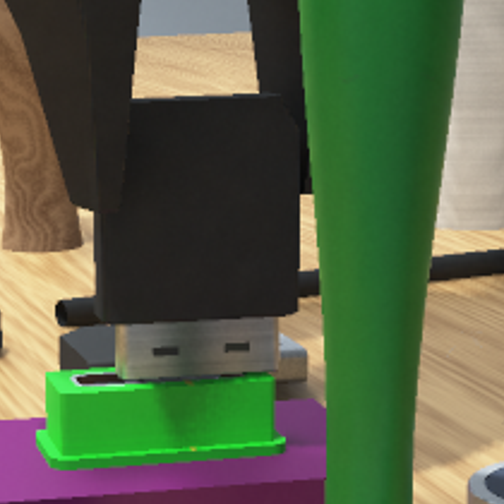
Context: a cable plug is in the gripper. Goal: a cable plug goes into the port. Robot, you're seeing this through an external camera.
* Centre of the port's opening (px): x=158, y=375
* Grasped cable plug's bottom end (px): x=197, y=372
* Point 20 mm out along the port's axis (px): x=157, y=261
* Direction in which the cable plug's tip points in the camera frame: [0.03, 0.96, 0.28]
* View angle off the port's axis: 76.5 degrees
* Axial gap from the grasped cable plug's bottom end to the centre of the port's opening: 0.4 mm
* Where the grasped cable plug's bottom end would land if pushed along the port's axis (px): x=197, y=374
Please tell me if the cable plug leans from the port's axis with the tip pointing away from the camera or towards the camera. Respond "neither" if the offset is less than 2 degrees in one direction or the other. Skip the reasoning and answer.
neither
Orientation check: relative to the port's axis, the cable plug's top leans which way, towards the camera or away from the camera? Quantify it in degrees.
Away, 1.4 degrees
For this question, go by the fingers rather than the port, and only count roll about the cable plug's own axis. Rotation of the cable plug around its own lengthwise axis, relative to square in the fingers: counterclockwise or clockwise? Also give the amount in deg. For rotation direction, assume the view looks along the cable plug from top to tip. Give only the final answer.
Clockwise, 16.8 degrees
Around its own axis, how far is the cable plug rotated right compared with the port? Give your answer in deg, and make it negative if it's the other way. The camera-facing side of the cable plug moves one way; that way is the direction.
-2.1
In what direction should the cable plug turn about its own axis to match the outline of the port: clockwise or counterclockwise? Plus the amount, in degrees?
Counterclockwise, 2.1 degrees
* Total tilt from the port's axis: 1.4 degrees
